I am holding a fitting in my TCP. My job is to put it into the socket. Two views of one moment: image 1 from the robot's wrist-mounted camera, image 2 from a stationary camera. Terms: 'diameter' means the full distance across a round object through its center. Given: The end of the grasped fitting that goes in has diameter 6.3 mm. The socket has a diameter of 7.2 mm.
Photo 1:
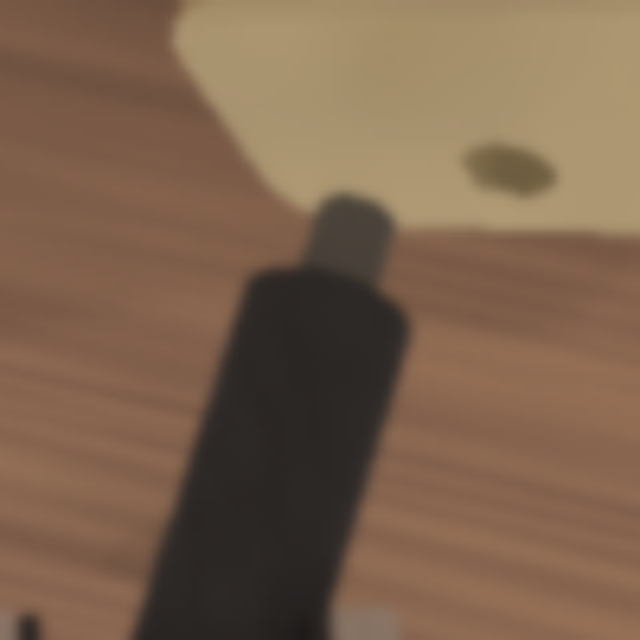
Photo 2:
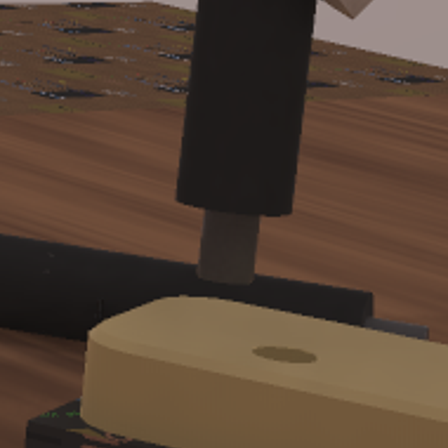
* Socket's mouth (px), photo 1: (508, 171)
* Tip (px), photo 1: (357, 215)
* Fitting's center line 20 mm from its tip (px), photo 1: (283, 454)
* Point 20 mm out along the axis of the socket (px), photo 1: (449, 416)
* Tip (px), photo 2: (224, 279)
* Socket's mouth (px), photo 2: (285, 354)
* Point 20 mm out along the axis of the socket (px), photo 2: (305, 175)
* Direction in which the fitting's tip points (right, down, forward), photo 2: [-0.11, 0.99, 0.09]
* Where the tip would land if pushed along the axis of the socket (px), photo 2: (218, 331)
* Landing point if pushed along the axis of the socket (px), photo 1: (376, 143)
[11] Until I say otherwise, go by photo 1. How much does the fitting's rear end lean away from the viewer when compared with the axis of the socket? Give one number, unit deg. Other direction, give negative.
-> -2.7
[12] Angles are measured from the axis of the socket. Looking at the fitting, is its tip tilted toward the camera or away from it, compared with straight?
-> away
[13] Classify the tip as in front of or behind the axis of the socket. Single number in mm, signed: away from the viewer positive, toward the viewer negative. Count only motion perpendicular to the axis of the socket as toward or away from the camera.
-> 0.5
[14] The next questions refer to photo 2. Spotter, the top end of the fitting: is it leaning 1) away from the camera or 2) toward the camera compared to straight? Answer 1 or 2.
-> 1
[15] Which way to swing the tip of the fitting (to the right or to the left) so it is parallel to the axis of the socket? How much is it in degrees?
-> 0.2° right
